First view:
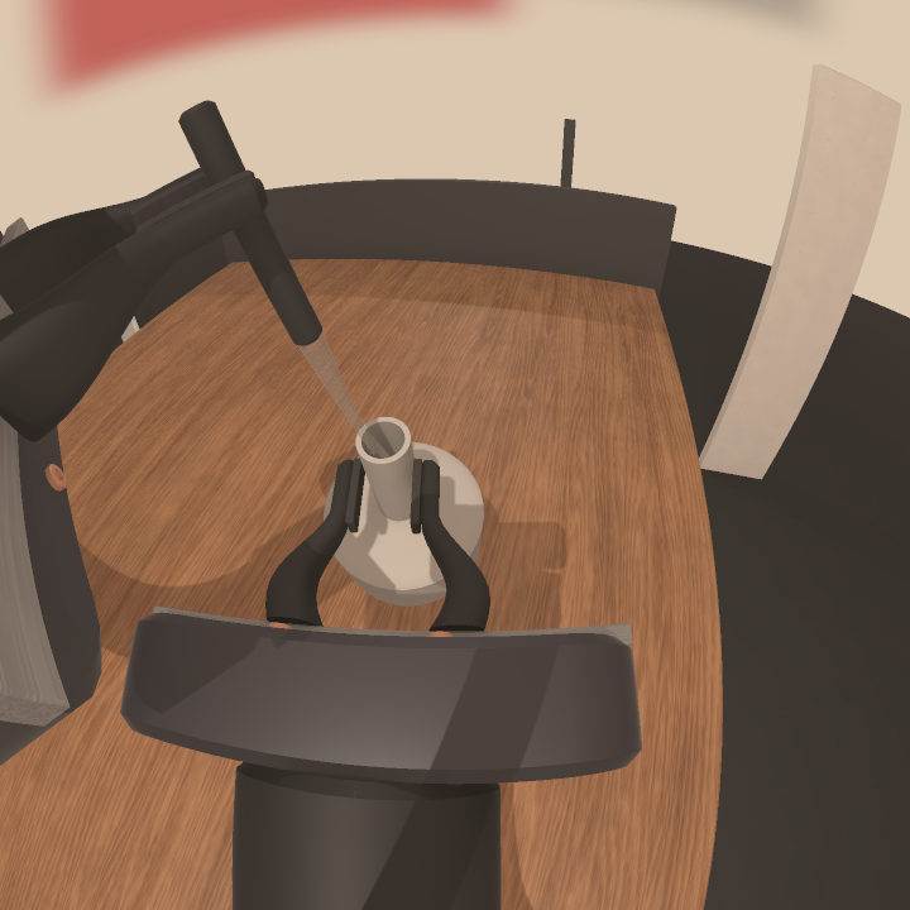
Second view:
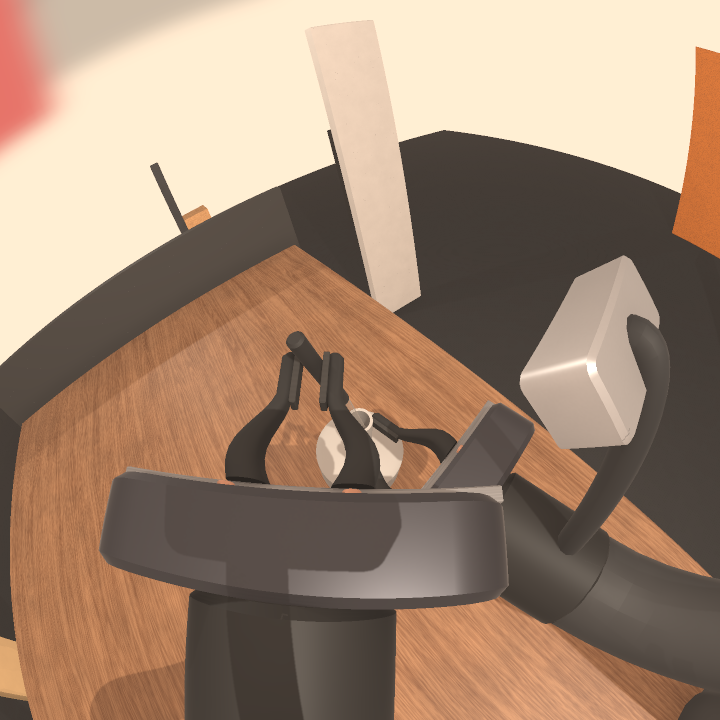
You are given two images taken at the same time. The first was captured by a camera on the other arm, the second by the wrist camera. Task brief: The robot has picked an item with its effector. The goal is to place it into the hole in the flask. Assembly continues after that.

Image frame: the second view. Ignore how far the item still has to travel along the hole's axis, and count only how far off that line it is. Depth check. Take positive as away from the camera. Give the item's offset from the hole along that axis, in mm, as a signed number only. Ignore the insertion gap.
-4.8
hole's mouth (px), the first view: (382, 439)
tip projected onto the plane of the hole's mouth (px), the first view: (375, 456)
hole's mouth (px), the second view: (359, 420)
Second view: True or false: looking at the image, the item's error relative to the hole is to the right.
True
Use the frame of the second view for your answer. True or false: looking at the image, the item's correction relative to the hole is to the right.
False
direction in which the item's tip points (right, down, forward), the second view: [0.27, 0.48, 0.83]
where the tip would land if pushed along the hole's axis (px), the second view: (364, 428)
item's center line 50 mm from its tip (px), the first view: (288, 298)
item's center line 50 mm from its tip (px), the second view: (335, 390)
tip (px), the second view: (364, 426)
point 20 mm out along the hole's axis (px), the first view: (371, 395)
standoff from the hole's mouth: 1.6 mm
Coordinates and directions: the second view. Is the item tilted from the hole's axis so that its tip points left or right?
right
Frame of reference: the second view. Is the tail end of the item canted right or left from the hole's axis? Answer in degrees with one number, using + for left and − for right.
15
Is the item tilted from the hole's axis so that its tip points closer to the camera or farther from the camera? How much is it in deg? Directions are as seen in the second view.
farther, 4 degrees
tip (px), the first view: (374, 452)
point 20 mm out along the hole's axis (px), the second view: (358, 404)
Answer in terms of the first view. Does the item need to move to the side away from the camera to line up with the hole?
Yes
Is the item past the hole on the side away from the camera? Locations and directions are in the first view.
No
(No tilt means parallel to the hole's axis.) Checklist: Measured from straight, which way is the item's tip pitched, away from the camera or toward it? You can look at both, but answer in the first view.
The tip is pitched 13° toward the camera.
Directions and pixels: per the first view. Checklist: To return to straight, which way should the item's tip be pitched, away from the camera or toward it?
The tip should be pitched 13° away from the camera.
